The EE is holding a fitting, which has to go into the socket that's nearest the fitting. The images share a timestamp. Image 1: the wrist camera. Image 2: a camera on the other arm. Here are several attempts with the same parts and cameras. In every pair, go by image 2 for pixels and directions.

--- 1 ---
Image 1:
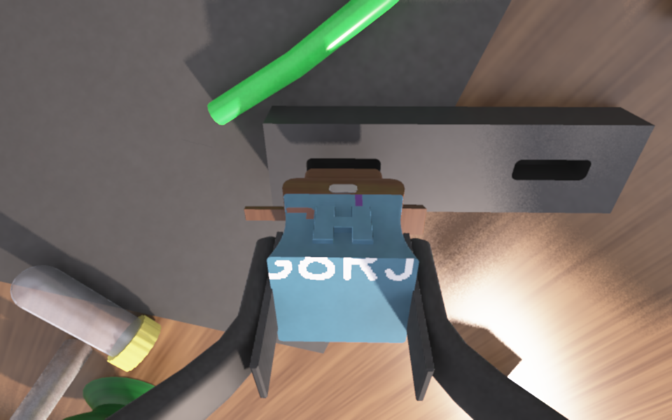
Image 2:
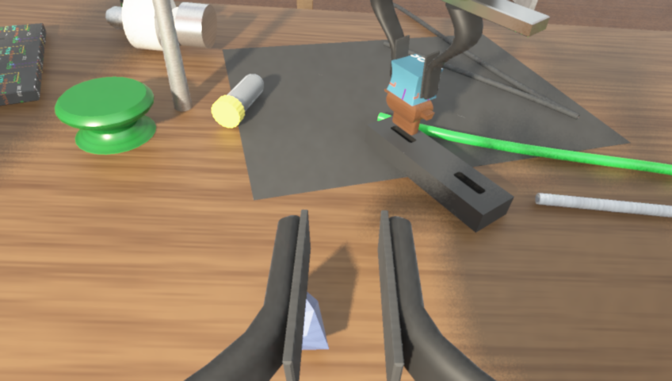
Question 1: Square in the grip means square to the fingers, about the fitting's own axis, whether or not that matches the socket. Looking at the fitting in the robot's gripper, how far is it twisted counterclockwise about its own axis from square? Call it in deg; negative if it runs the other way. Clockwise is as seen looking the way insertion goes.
0.0
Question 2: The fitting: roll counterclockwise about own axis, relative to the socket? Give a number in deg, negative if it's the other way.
0.0
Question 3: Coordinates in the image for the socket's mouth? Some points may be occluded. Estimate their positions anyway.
(403, 134)
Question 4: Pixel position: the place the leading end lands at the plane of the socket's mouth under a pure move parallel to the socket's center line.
(403, 134)

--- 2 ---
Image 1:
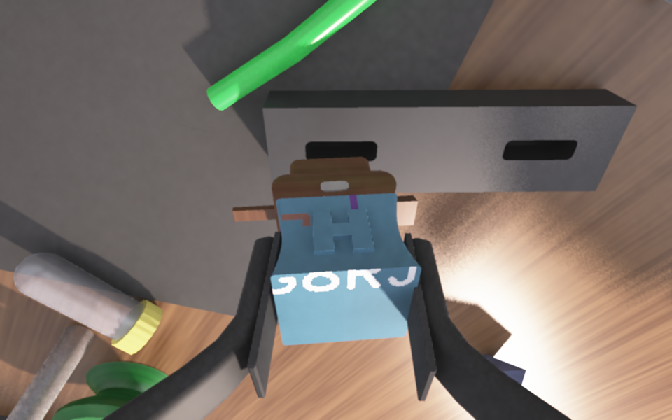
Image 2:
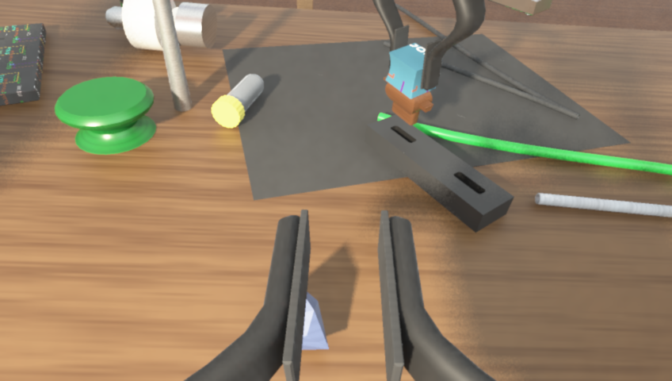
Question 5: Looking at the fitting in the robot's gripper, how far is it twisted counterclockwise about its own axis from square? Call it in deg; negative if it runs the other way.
-0.3
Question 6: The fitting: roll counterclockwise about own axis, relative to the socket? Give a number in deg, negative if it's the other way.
0.0
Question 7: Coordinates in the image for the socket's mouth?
(403, 134)
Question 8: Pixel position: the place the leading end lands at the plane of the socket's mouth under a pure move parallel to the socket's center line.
(401, 131)

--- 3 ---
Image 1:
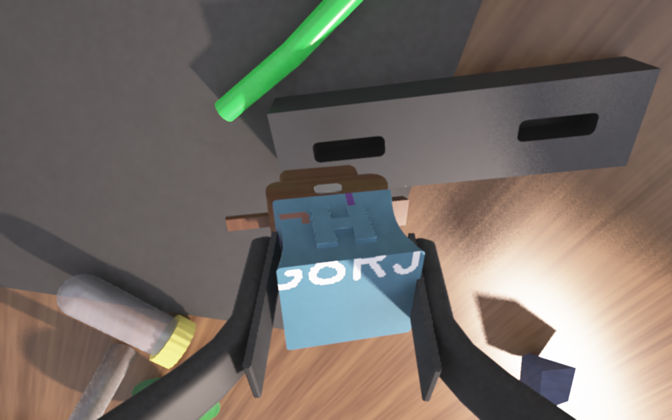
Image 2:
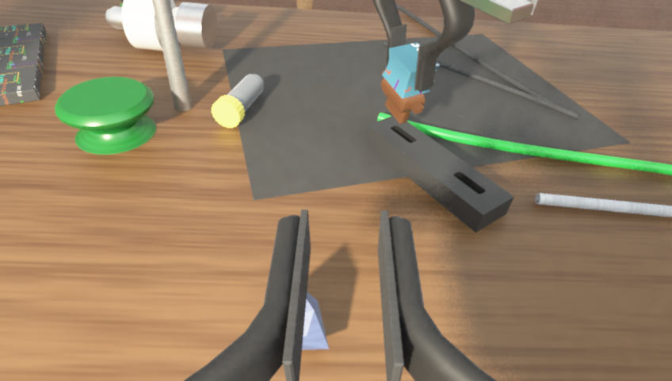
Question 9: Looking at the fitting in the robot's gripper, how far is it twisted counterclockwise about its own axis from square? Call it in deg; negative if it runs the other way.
-0.1
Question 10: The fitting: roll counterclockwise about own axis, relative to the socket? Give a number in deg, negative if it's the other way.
-6.9
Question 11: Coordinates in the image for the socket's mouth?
(403, 134)
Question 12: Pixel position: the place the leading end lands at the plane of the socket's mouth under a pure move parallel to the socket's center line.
(393, 128)
